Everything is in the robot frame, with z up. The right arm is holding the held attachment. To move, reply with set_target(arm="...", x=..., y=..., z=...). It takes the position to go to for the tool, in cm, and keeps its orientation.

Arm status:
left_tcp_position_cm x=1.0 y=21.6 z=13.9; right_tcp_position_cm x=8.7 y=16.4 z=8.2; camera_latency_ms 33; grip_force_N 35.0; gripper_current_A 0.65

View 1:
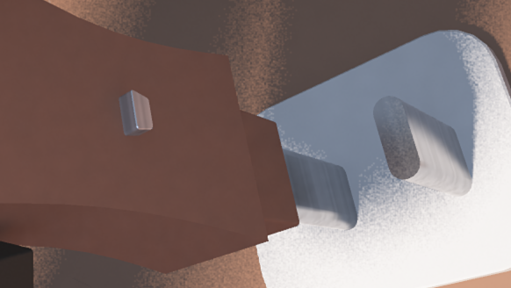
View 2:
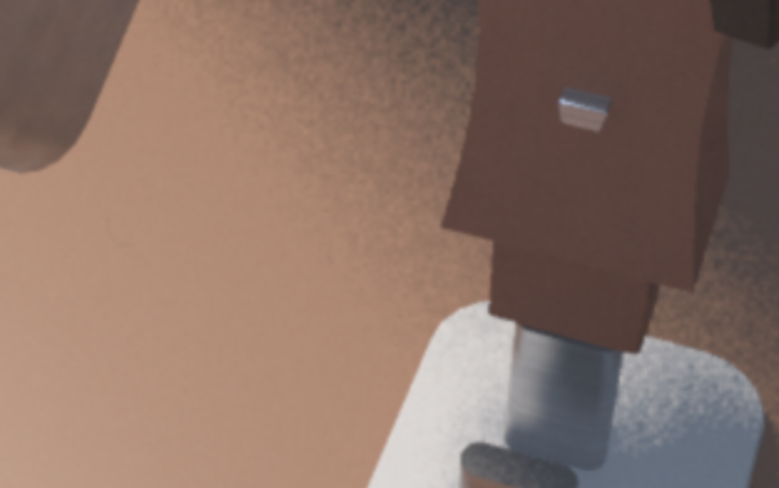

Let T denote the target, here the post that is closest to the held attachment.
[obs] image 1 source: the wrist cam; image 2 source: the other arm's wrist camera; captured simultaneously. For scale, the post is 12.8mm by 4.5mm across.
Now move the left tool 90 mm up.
set_target(arm="left", x=1.0, y=21.6, z=22.9)

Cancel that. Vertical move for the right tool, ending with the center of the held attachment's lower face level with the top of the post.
set_target(arm="right", x=8.7, y=16.4, z=7.9)
